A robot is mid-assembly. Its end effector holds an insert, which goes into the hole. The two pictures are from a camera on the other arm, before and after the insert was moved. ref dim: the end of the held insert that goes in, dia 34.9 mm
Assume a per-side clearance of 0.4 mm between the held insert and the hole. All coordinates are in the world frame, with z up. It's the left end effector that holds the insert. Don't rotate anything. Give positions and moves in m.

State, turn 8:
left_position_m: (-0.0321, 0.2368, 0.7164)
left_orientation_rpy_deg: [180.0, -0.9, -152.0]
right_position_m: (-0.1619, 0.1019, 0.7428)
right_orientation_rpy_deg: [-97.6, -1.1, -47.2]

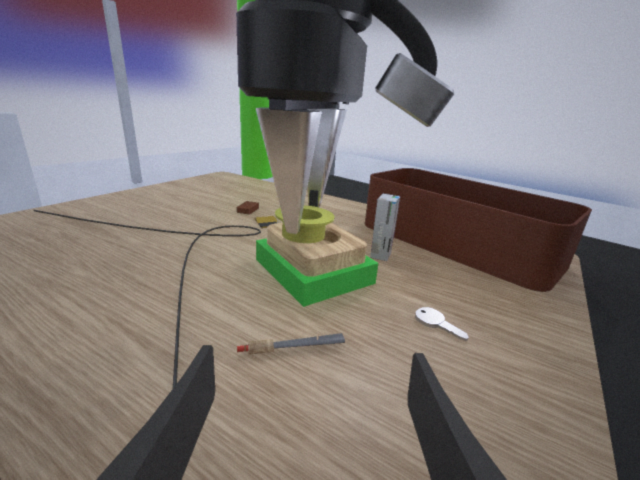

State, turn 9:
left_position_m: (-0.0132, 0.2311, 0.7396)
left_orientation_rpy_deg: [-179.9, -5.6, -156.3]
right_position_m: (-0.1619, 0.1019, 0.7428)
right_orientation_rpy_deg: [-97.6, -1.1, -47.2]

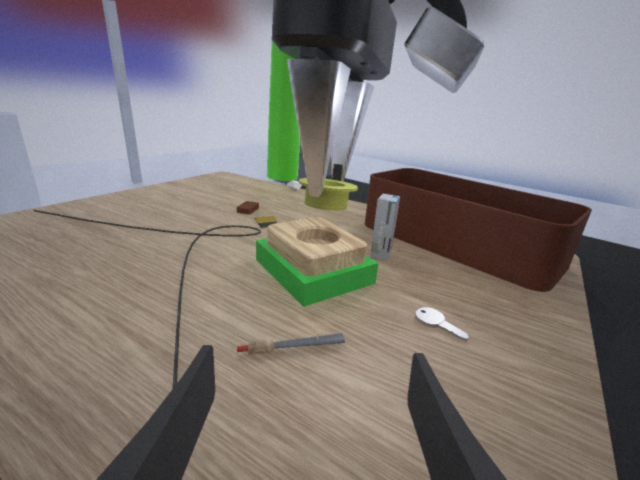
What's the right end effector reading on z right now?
0.7428
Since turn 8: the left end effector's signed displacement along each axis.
(0.0189, -0.0057, 0.0232)
